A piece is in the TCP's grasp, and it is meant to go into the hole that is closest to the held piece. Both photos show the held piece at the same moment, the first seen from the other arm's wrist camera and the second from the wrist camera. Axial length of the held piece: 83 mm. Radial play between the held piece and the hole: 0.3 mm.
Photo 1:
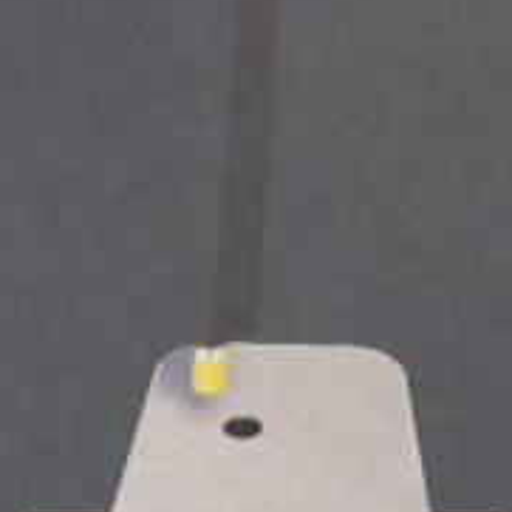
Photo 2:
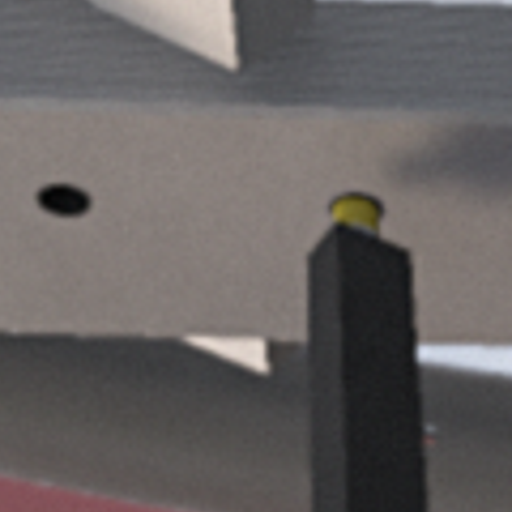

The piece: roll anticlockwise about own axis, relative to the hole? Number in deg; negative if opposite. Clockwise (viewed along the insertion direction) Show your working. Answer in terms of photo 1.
Across its leading end, its midline runs from (197, 383) to (222, 390)
Matched to the hole, that would run from (194, 385) to (224, 388)
So it's rolled about 32° clockwise
Answer: -32
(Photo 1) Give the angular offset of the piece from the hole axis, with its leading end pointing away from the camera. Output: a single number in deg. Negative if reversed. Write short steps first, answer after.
If it were straight, the piece would be seen about 66° from end-on
It's seen about 70° from end-on
Its rear end leans 70 - 66 = 4° further from the camera, so its leading end points nearer to the camera
Answer: -4
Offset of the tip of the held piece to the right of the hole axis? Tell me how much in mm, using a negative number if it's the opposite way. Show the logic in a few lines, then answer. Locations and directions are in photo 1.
Leading end at (209, 387), hole at (242, 427)
Gap along the axis ≈ 3.9 mm
Pushed straight in, it lands at (209, 425)
Its miss has a component of 33.1 px to the left
Scale that way ≈ 10.71 px/mm
Offset = 33.1 / 10.71 = 3.1 mm
Answer: -3.1
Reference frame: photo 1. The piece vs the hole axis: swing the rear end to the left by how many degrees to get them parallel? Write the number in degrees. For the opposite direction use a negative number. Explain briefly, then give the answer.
Leading end at (209, 387)
30 mm back along its center line: (231, 62)
If it were straight, that would be at (209, 64)
The difference has a component of 21.6 px to the right
At about 11.45 px/mm, that's 21.6 / 11.45 = 1.9 mm
Its rear end leans asin(1.9 / 30) = 4° that way, so its leading end points to the left
Answer: 4
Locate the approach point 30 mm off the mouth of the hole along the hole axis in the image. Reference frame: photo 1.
(245, 110)
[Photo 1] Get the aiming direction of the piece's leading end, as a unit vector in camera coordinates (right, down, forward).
[-0.08, 0.98, 0.18]
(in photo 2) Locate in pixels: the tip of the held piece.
(357, 211)
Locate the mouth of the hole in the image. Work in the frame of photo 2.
(357, 209)
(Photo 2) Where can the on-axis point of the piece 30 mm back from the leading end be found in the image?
(369, 496)
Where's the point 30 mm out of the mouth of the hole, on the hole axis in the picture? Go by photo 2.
(336, 470)
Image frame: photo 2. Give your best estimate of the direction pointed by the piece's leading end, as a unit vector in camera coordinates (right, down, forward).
[-0.05, -0.81, 0.59]
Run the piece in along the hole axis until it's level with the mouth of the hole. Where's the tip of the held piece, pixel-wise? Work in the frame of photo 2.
(359, 180)
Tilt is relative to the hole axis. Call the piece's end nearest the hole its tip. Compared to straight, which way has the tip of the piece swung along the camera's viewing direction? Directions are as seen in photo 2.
Toward the camera
